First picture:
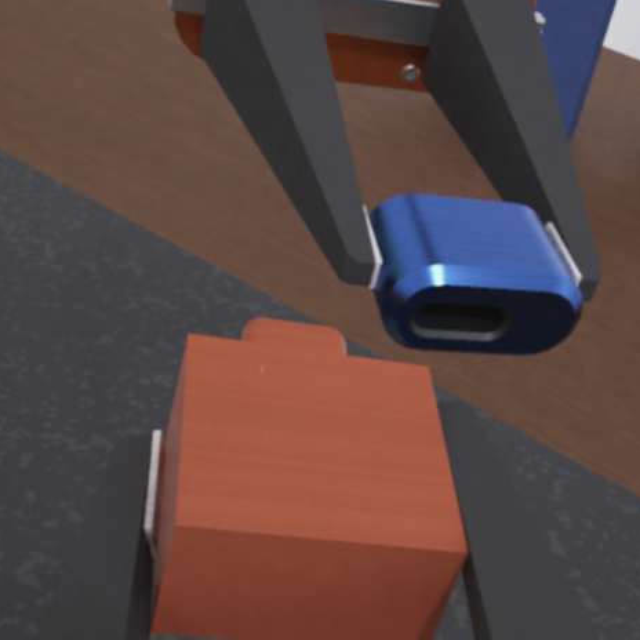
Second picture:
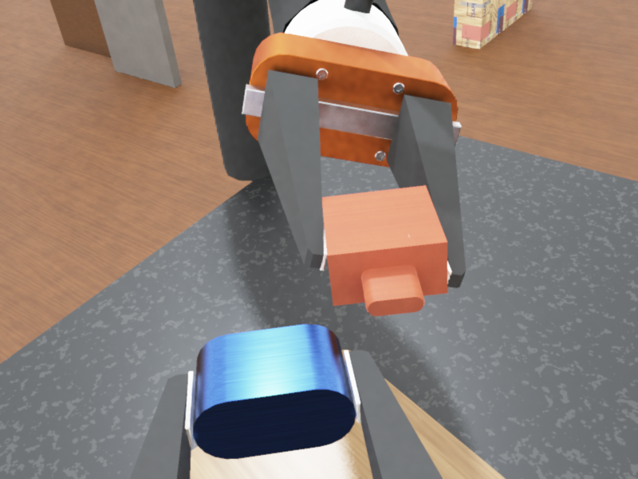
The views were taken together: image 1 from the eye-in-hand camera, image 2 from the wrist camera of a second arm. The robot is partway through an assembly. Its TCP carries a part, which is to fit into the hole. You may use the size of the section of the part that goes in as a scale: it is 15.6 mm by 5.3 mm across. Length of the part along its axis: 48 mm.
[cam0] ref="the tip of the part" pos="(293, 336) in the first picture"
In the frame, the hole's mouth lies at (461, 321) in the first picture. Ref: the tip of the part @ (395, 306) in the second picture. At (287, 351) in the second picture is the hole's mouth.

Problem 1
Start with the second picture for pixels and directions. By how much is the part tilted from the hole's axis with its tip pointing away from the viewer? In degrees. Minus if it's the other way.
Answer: 0
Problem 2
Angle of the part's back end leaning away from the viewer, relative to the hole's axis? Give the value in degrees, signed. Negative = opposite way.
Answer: 0
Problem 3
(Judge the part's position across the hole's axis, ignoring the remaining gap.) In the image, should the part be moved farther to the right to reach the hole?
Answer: No
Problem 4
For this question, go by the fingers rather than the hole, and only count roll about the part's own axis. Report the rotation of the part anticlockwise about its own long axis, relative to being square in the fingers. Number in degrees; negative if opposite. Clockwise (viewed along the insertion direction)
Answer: -17
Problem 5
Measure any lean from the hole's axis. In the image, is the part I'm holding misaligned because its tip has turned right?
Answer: No
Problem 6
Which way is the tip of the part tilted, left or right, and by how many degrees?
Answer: Left, 5 degrees
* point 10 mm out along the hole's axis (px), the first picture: (476, 360)
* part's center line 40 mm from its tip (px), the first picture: (305, 539)
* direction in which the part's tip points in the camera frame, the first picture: [-0.13, -0.53, 0.84]
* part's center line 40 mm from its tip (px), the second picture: (378, 228)
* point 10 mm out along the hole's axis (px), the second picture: (284, 326)
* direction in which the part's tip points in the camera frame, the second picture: [0.04, 0.53, -0.85]
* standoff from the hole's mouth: 0.009 m
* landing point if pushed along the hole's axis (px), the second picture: (403, 328)
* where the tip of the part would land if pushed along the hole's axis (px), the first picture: (286, 299)
